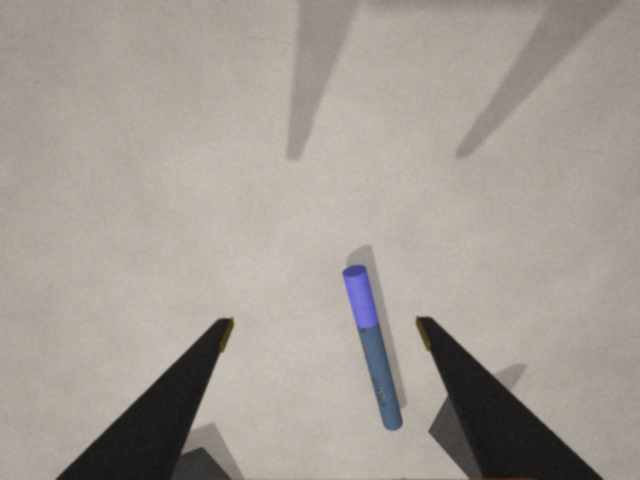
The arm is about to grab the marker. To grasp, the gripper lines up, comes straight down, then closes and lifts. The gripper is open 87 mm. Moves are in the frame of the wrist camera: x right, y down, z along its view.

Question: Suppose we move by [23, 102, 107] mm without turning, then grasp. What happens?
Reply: It's held firmly, and lifts cleanly.

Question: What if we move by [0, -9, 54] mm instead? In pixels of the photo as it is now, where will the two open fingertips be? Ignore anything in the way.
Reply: [255, 286] and [391, 285]

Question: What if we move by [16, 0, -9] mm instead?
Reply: [263, 325] and [455, 324]
